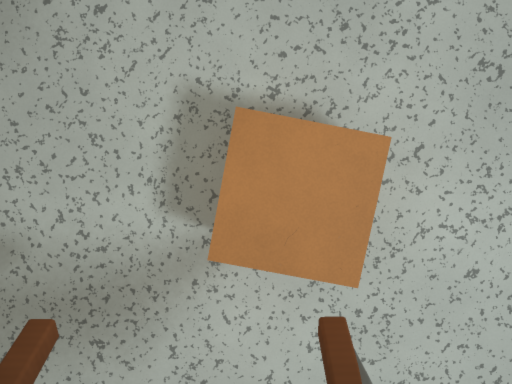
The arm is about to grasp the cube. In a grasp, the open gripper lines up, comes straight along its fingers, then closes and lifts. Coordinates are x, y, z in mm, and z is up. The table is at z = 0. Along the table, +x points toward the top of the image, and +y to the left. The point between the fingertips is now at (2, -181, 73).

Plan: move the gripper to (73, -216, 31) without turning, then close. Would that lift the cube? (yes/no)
no

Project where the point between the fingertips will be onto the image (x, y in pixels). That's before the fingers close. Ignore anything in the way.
(294, 102)

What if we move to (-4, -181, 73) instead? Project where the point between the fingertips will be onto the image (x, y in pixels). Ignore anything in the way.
(188, 347)
